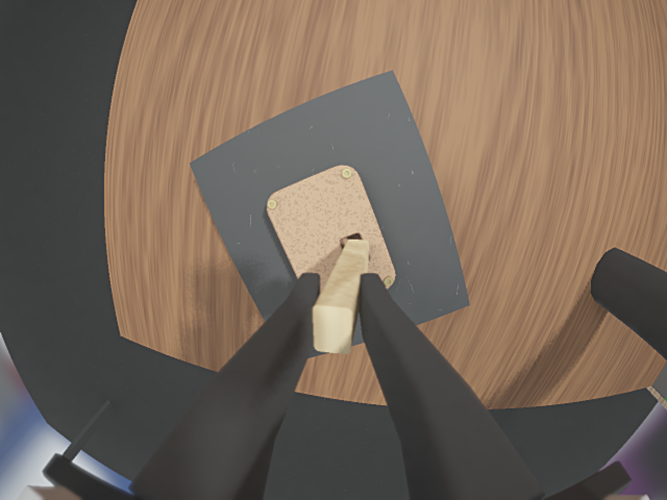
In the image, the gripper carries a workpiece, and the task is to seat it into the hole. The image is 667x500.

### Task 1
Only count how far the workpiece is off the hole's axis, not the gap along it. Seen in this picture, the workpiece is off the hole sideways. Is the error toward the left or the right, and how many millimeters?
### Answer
Toward the right, 1.5 mm
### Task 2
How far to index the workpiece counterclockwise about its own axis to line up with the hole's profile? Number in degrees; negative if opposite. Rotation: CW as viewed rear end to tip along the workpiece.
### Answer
22
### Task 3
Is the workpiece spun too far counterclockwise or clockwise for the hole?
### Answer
Clockwise
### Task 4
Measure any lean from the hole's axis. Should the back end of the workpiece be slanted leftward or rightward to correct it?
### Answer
It should be slanted rightward.
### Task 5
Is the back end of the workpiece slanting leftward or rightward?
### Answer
It slants leftward.
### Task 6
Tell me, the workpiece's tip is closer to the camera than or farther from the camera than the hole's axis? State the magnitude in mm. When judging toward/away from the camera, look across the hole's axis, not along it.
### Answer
Farther, 0.5 mm
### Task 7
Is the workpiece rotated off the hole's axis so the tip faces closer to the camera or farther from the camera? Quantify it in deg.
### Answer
0 deg
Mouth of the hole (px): (354, 250)
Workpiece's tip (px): (357, 255)
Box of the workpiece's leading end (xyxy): [346, 239, 369, 270]
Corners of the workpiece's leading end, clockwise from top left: (347, 239), (369, 240), (367, 270), (346, 269)
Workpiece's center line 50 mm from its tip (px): (343, 296)
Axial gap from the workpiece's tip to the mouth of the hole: 6.8 mm
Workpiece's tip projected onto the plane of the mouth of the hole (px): (357, 251)
